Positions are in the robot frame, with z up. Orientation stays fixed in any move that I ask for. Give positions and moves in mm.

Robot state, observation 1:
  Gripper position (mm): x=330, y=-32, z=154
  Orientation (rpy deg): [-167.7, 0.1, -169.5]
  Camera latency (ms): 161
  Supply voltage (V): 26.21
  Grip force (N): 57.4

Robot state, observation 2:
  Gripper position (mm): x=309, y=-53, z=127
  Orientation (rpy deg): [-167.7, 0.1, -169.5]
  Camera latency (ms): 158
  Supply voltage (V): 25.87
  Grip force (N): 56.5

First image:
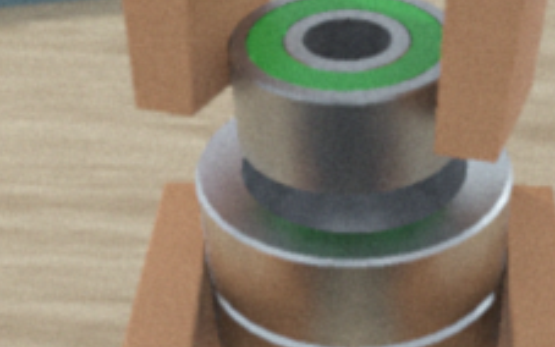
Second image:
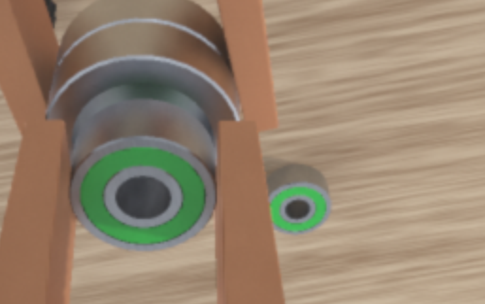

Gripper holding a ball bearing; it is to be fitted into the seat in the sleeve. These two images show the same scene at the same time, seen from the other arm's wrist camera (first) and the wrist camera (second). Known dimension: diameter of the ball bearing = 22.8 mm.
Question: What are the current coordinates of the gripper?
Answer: x=309, y=-53, z=127
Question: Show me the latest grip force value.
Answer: 56.5 N
